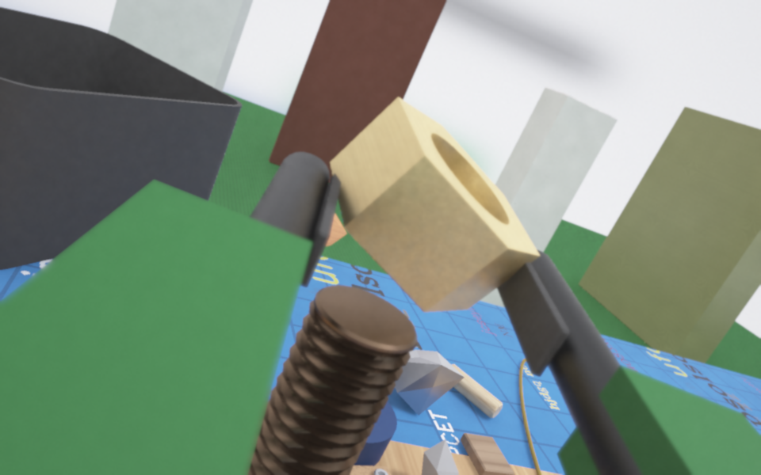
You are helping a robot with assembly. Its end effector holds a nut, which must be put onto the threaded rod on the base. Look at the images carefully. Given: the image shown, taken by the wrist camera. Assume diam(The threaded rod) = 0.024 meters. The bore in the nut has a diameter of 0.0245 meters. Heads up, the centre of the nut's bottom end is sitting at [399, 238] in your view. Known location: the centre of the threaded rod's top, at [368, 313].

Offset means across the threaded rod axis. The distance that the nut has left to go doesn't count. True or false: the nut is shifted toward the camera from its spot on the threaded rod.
False
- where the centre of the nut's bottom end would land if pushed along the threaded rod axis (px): [373, 293]
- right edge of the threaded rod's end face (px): [415, 336]
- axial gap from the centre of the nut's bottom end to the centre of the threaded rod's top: 14.2 mm
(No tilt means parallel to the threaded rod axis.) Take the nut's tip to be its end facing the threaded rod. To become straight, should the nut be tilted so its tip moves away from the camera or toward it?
It should be tilted so its tip moves toward the camera.
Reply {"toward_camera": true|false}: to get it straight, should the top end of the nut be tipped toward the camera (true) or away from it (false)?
{"toward_camera": false}
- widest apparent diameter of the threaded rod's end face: 105 px
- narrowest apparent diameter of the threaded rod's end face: 44 px
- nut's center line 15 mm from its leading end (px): [451, 194]
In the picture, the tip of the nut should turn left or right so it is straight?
right
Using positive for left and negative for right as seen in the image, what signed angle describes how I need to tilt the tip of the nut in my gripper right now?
-23°
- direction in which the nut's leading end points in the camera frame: [-0.71, 0.61, 0.34]
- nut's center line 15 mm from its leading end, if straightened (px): [428, 176]
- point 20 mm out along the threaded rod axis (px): [408, 229]
